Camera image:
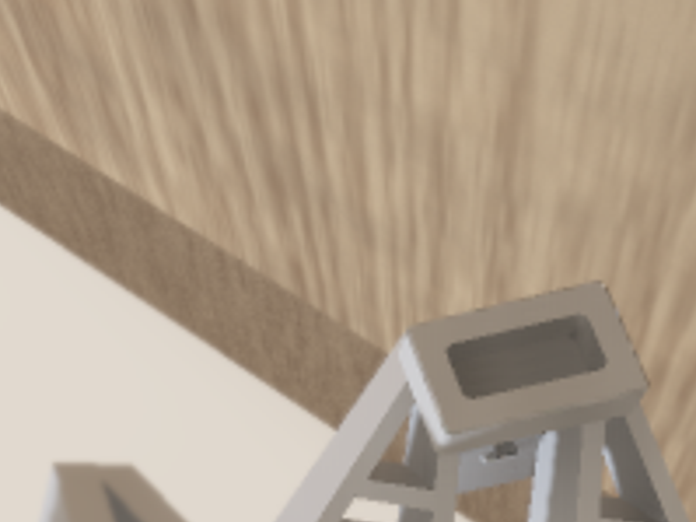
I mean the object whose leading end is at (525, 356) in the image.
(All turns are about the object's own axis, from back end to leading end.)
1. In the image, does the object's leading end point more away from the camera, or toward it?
Toward
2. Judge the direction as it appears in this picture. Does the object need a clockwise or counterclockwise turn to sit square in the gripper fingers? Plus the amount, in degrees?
21.6° clockwise
